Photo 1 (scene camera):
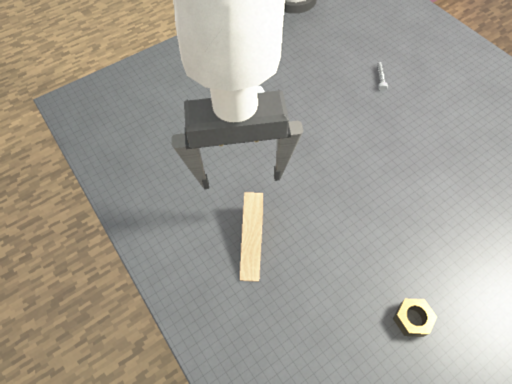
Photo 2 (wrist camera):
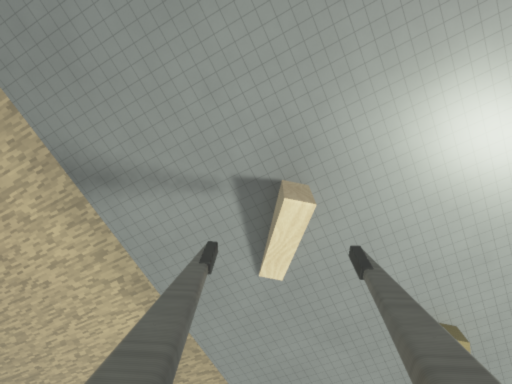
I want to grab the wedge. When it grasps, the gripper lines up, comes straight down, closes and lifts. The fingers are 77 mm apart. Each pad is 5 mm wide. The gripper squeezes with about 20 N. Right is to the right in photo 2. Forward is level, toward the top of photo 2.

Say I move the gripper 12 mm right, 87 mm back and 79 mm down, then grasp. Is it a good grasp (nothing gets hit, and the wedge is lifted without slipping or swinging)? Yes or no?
No
